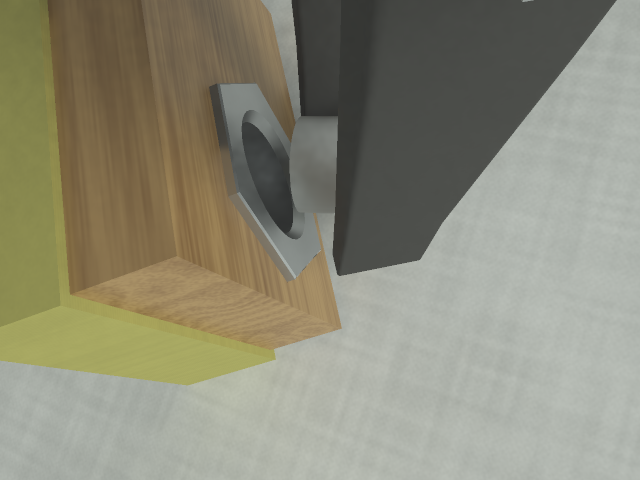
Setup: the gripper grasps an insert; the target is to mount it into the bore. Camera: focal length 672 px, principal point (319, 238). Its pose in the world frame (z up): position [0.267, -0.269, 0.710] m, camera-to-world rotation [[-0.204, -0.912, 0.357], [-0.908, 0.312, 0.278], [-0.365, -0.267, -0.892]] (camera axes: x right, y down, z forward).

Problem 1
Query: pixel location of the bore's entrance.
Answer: (275, 174)
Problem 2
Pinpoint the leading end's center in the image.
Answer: (302, 164)
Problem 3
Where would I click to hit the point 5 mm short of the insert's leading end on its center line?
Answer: (324, 165)
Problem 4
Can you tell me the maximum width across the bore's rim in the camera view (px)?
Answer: 119 px
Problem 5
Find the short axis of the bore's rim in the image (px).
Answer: 36 px
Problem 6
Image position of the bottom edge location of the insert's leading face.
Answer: (302, 211)
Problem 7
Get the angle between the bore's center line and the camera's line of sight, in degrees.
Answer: 72 degrees
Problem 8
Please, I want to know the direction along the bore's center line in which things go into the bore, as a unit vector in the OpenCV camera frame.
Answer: [-0.91, 0.31, 0.28]
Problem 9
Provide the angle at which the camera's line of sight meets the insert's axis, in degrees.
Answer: 76 degrees
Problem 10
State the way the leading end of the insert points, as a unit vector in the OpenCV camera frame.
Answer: [-0.98, -0.04, 0.22]
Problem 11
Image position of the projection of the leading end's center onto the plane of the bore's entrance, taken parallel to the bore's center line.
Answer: (276, 174)
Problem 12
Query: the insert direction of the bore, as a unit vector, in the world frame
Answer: [0.00, 1.00, 0.00]
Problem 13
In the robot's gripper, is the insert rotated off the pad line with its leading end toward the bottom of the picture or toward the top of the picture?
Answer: Up
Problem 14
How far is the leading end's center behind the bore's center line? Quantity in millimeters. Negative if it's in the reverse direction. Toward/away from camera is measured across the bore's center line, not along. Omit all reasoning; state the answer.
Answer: 0.5
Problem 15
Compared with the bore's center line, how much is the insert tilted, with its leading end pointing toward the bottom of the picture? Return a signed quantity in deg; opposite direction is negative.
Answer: -21
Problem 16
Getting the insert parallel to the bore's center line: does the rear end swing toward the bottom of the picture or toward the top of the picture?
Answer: Up
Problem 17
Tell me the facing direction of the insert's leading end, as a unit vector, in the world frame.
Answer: [0.31, 0.93, 0.17]
